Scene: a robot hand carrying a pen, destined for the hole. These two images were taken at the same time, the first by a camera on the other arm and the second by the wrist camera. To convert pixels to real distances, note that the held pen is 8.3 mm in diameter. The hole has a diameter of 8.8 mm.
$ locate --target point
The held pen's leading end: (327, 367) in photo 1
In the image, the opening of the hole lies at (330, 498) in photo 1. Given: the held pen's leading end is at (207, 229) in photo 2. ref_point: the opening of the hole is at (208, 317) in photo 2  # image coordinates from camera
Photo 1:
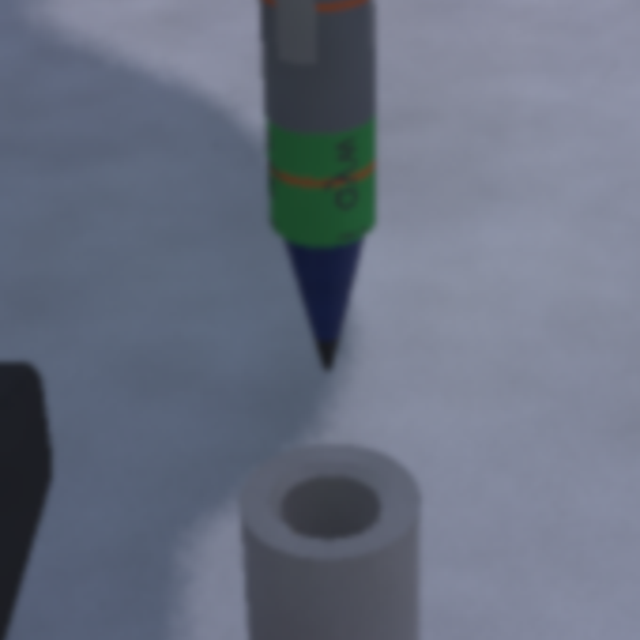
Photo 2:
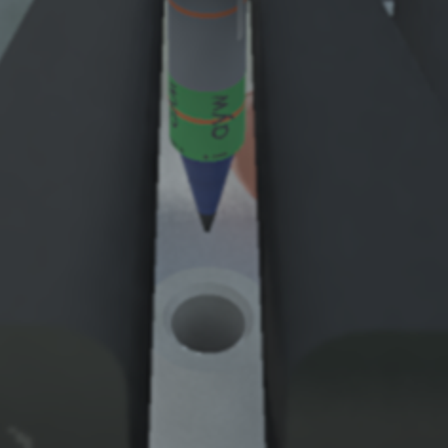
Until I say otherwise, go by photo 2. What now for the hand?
It's lined up and straight, so slide it straight in.

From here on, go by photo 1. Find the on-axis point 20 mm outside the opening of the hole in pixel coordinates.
(325, 301)

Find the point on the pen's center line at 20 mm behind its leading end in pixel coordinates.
(321, 146)

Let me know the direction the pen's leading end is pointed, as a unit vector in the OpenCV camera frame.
[0.01, 0.85, 0.53]

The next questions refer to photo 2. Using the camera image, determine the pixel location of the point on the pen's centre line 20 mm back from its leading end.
(207, 89)

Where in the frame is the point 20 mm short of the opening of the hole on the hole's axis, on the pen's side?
(207, 187)

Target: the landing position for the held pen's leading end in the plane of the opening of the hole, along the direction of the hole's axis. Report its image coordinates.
(207, 316)

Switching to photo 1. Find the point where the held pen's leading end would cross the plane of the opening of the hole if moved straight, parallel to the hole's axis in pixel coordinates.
(331, 499)

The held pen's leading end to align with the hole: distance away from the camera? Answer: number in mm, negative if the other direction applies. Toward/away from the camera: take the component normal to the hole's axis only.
0
